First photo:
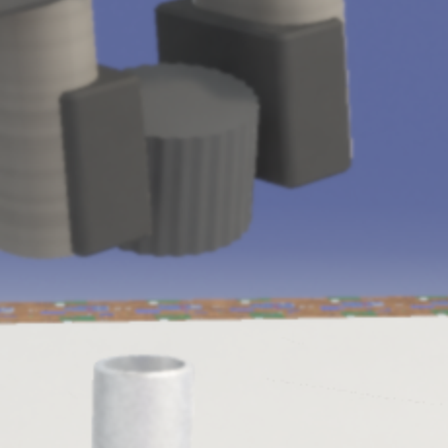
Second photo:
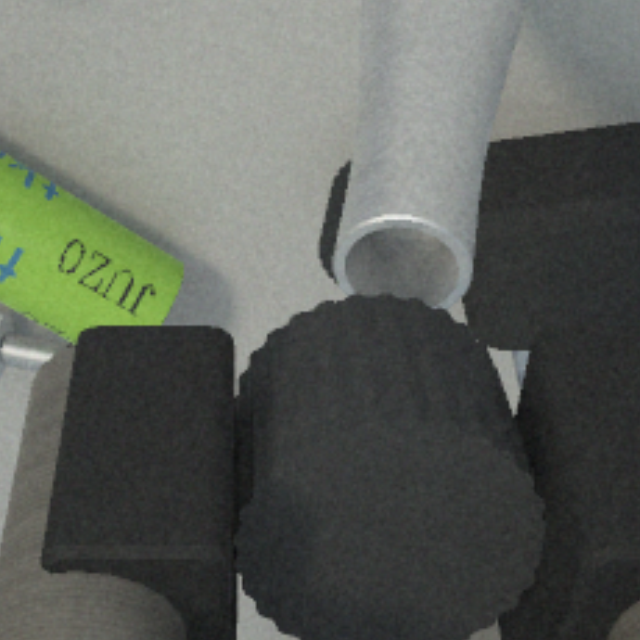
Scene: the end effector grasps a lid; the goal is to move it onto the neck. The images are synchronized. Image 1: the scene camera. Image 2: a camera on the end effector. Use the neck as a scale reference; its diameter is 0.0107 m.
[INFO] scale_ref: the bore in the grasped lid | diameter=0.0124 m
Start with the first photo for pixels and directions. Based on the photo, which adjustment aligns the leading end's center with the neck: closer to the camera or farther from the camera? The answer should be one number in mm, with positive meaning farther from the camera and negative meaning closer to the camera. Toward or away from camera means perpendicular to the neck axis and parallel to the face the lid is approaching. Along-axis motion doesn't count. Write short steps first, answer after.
The first photo: leading end at (167, 216), neck at (144, 364)
The second photo: leading end at (366, 411), neck at (401, 271)
Let g be the gap along the axis, d the offset away from the first photo's camera, and s the offset to the right in the first photo
s ≈ 2.0 mm
In the first photo it looks 15.7 mm out along the axis: 0.98 g + 0.2 d = 15.7
In the second photo it looks -0.9 mm across the axis (right is positive): -0.59 d - 0.8 s = -0.9
Solving: g = 16.3 mm, d = -1.2 mm
=> 1.2
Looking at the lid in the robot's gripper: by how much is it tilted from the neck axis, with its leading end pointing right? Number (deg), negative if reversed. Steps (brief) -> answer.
Leading end at (167, 216)
10 mm back along its center line: (171, 133)
If it were straight, that would be at (169, 123)
The difference has a component of 1.5 px right
At about 9.57 px/mm, that's 1.5 / 9.57 = 0.2 mm
Its tail end leans asin(0.2 / 10) = 1° that way, so its leading end points left
=> -1
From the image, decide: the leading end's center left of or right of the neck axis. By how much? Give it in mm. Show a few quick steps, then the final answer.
Leading end at (167, 216), neck at (144, 364)
Gap along the axis ≈ 16.3 mm
Pushed straight on, it lands at (162, 366)
Its miss has a component of 18.8 px right
Scale that way ≈ 9.46 px/mm
Offset = 18.8 / 9.46 = 2.0 mm
=> 2.0 mm right
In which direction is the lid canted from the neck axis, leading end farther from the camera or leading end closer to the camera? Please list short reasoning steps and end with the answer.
If it were straight, the lid would be seen about 81° from end-on
It's seen about 61° from end-on
Its tail end leans 81 - 61 = 20° closer to the camera, so its leading end points farther from the camera
=> Farther
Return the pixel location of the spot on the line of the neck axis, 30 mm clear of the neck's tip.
(151, 87)
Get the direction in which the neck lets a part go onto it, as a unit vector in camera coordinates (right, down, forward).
[-0.04, 1.00, 0.07]
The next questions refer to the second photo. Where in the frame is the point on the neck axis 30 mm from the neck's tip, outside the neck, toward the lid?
(350, 606)
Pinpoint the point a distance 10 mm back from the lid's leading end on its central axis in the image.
(382, 505)
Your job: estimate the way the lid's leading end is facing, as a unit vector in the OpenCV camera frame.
[-0.01, -0.55, 0.83]
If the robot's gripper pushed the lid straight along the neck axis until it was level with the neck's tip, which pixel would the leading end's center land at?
(392, 248)
